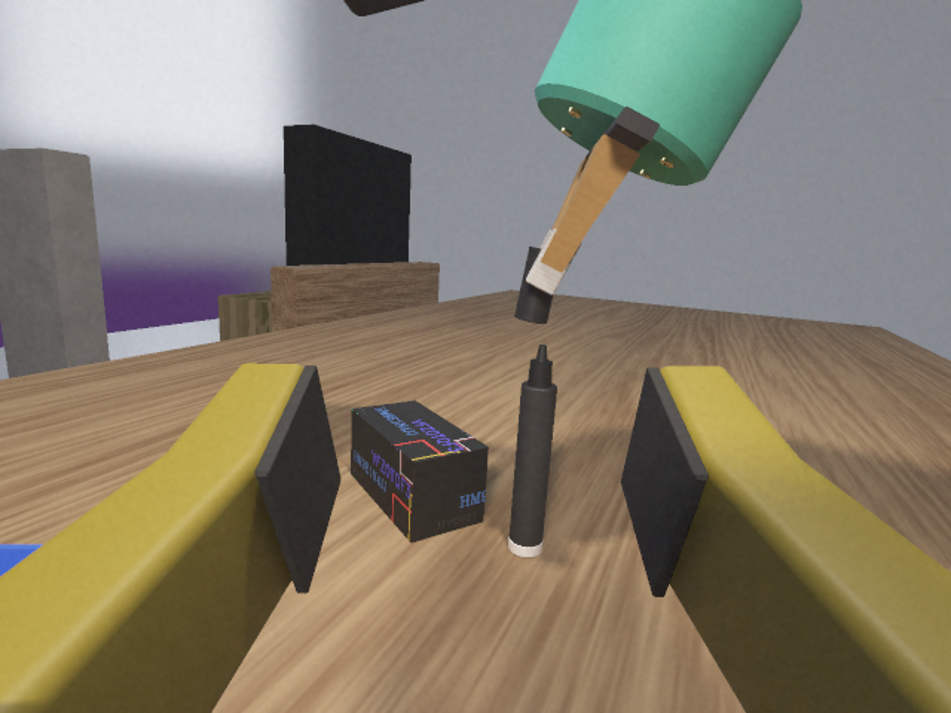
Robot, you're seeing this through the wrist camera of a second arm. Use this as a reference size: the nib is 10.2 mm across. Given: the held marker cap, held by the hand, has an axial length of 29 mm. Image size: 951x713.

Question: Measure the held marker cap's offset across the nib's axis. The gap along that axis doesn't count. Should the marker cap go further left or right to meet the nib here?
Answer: right
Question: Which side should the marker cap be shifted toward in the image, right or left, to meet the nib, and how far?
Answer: Right, 6.0 mm
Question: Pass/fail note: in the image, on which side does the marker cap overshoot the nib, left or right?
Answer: Left
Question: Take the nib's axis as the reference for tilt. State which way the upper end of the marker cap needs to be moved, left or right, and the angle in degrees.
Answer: Left, 8 degrees
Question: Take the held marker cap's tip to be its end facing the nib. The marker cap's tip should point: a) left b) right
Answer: b
